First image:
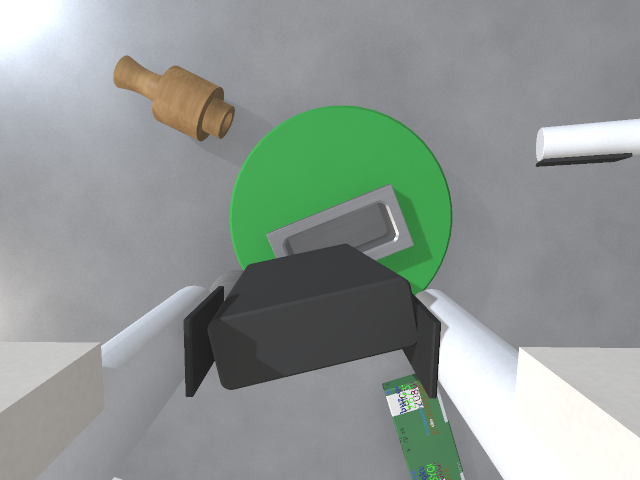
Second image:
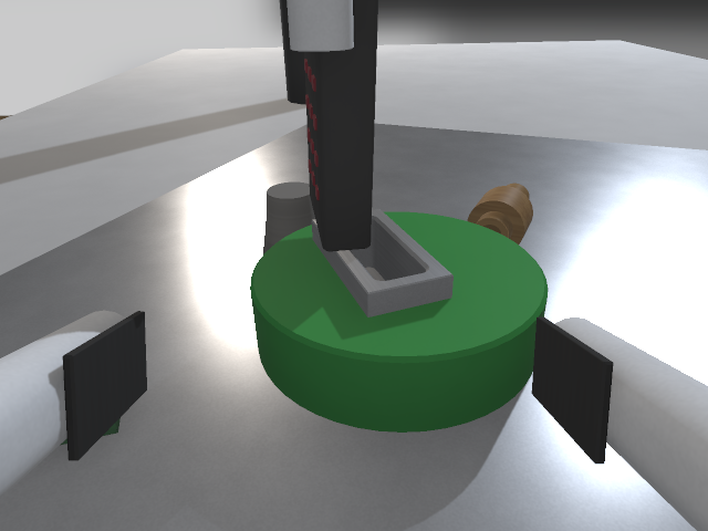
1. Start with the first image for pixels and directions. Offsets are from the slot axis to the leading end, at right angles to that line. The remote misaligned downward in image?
Yes
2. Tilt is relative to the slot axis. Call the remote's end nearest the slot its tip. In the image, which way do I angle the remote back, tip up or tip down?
Tip up
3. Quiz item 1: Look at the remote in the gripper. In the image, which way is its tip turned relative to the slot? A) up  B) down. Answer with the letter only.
B
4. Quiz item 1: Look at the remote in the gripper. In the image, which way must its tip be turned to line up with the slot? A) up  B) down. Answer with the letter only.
A
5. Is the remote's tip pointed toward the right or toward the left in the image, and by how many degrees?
Toward the left, 4°
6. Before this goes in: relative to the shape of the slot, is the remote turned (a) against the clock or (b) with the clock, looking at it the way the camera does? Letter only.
b
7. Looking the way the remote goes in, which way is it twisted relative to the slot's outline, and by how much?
Clockwise, 10°
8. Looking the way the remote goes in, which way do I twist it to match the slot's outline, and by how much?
Counterclockwise, 10°
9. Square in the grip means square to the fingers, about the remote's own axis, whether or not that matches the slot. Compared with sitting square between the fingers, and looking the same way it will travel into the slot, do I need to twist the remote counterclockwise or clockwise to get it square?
clockwise
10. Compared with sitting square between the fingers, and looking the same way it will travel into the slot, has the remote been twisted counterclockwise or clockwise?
counterclockwise
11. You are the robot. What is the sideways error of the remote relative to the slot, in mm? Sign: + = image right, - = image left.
-17.0 mm
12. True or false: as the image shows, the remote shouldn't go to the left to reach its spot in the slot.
True
